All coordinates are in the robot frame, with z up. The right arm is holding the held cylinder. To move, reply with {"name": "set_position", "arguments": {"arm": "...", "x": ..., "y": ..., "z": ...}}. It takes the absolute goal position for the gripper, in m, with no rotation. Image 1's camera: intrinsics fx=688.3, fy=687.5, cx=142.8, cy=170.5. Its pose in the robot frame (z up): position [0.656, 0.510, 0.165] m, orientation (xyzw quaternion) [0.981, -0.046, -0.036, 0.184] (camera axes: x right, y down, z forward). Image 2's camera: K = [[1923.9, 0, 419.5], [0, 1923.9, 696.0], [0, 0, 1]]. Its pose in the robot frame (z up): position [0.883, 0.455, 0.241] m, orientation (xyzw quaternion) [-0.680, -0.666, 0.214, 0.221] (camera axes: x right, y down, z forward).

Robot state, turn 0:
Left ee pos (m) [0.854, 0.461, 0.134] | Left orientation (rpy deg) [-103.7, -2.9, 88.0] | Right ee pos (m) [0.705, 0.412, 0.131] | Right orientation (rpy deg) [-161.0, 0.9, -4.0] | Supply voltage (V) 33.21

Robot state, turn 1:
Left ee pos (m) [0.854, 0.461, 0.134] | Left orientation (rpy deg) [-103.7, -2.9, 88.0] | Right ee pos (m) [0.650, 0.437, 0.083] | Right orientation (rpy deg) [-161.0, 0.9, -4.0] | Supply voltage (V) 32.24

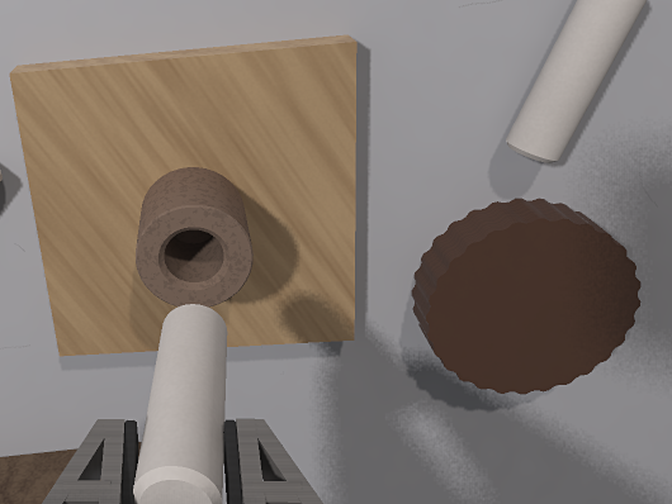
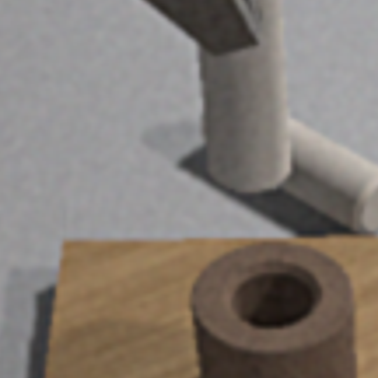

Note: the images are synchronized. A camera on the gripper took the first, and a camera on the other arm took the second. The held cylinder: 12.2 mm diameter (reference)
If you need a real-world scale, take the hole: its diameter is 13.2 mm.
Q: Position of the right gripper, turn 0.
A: [0.705, 0.412, 0.131]
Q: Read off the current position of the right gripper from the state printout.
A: [0.650, 0.437, 0.083]
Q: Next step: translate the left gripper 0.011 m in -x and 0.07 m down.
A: {"name": "set_position", "arguments": {"arm": "left", "x": 0.843, "y": 0.461, "z": 0.064}}
